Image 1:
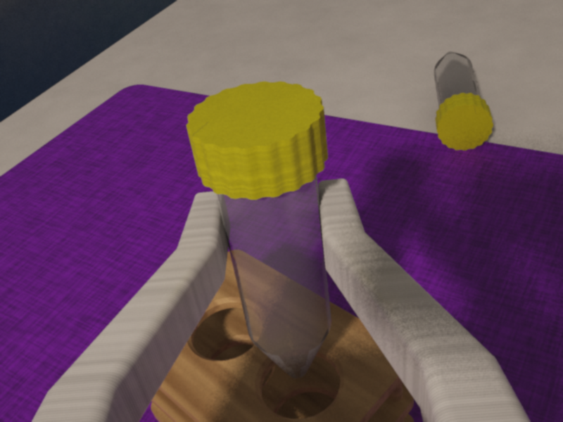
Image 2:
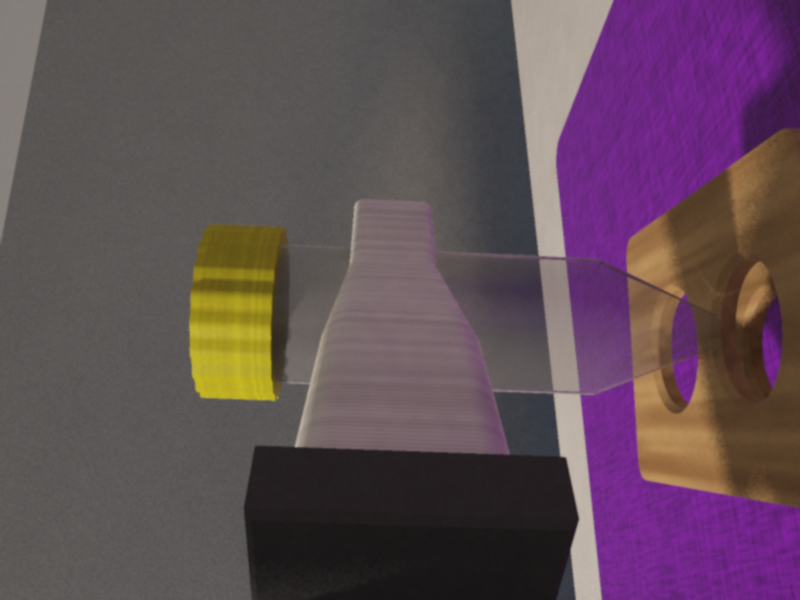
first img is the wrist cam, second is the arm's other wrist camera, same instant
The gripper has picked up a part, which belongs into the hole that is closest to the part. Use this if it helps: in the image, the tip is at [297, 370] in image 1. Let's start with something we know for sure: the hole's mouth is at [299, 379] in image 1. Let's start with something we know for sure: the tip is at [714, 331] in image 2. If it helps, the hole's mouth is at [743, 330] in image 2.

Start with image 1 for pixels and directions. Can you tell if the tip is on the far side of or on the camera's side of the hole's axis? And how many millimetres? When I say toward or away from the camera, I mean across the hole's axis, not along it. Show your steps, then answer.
Image 1: tip at [297, 370], hole at [299, 379]
Image 2: tip at [714, 331], hole at [743, 330]
Let g be the gap along the axis, d the offset away from image 1's camera, and s the offset to the right in image 1
s ≈ 0.0 mm
In image 1 it looks 2.7 mm out along the axis: 0.58 g + 0.82 d = 2.7
In image 2 it looks 4.6 mm out along the axis: 0.91 g + 0.36 d - 0.21 s = 4.6
Solving: g = 5.2 mm, d = -0.4 mm
Final answer: 0.4 mm to the camera's side
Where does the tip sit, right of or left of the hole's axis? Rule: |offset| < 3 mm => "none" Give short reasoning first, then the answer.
Tip at [297, 370], hole at [299, 379]
Gap along the axis ≈ 5.1 mm
Pushed straight in, it lands at [299, 380]
Its miss has a component of 0.1 px right
Scale that way ≈ 3.36 px/mm
Offset = 0.1 / 3.36 = 0.0 mm
Final answer: none
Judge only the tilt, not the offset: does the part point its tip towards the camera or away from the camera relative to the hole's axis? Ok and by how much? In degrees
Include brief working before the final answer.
Tip at [297, 370]
50 mm back along its center line: [275, 240]
If it were straight, that would be at [268, 246]
The difference has a component of 4.5 px away from the camera
At about 2.77 px/mm, that's 4.5 / 2.77 = 1.6 mm
Its tail end leans asin(1.6 / 50) = 2° that way, so its tip points towards the camera
Final answer: 2° towards
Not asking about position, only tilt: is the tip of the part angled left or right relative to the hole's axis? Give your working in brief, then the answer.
Tip at [297, 370]
50 mm back along its center line: [275, 240]
If it were straight, that would be at [268, 246]
The difference has a component of 8.8 px right
At about 4.16 px/mm, that's 8.8 / 4.16 = 2.1 mm
Its tail end leans asin(2.1 / 50) = 2° that way, so its tip points left
Final answer: left
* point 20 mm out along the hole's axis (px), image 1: [289, 337]
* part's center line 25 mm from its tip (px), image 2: [567, 325]
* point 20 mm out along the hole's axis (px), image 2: [626, 331]
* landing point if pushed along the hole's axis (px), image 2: [743, 331]
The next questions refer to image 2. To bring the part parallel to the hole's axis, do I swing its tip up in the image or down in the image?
up
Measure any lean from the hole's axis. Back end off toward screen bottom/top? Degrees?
Toward screen top, 3°
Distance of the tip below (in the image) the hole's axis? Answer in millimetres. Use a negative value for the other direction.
0.1
